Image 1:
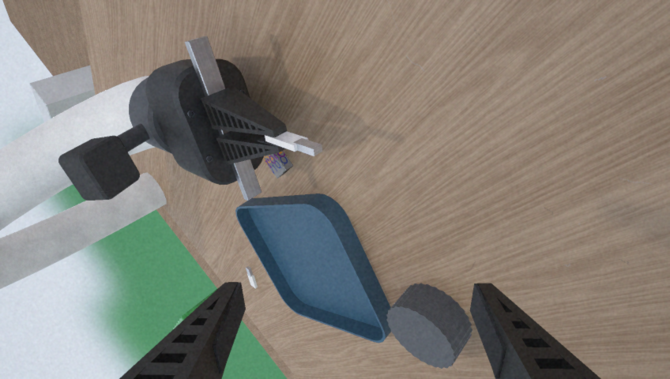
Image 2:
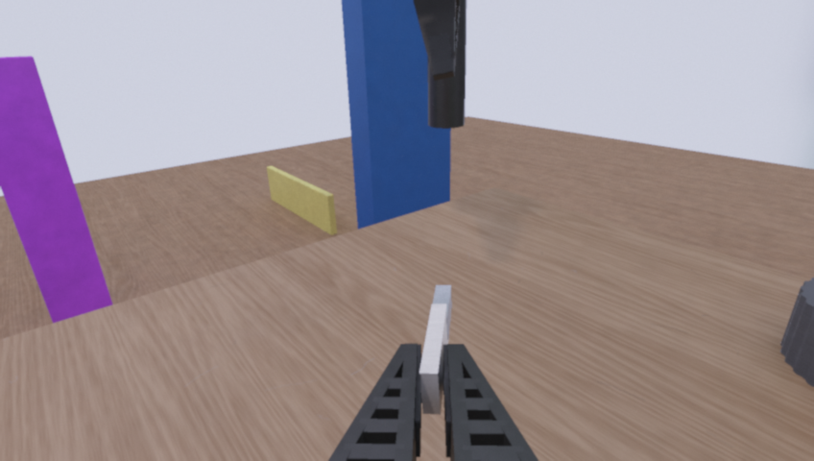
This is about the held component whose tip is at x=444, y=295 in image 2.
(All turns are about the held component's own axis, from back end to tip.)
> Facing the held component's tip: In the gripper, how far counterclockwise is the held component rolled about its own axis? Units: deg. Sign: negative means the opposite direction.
-3

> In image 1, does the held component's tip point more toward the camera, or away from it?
toward
